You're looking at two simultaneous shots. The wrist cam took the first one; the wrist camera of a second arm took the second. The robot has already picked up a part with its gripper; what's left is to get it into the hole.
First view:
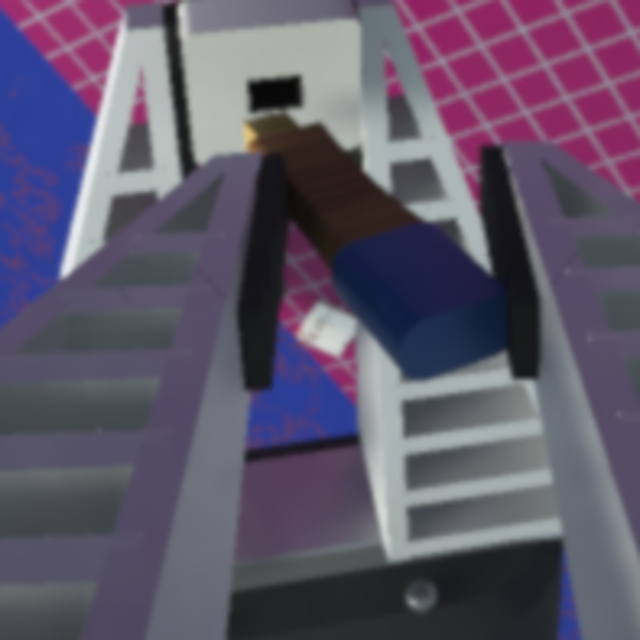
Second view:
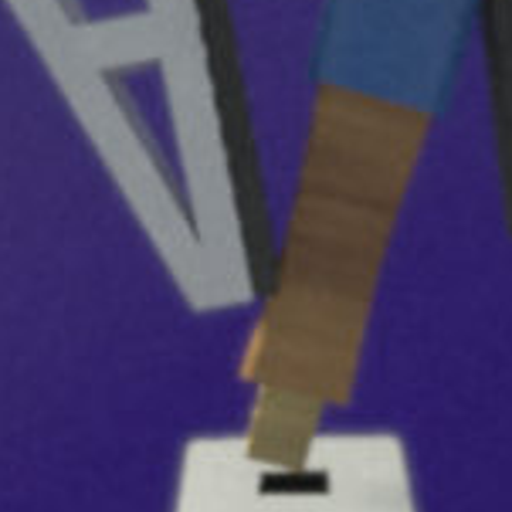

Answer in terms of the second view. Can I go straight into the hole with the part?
No. Swing the part's rear end 17 deg to the left and 10 deg toward the viewer, pivoting on its tip. Move the part 1.8 mm to the right and 2.3 mm away from the viewer. Then guide it straight in.
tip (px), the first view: (264,129)
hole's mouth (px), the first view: (275,94)
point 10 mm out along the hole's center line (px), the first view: (285,146)
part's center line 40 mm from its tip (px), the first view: (436,310)
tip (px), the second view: (273,460)
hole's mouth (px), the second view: (294,482)
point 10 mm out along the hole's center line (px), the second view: (291,379)
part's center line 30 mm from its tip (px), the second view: (371,110)
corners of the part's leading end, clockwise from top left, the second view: (245,446), (302,461), (303,473), (244,458)
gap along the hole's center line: 3.5 mm
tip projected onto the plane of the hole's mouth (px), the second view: (275,495)
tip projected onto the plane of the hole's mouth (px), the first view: (261,111)

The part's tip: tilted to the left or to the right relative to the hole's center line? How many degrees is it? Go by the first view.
left, 17 deg

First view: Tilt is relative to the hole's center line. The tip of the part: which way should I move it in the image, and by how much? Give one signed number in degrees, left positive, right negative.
-17°

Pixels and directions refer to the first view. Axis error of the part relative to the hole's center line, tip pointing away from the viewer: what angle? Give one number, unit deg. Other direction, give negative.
9

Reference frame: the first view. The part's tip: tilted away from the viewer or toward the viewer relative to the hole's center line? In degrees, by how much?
away, 9 deg
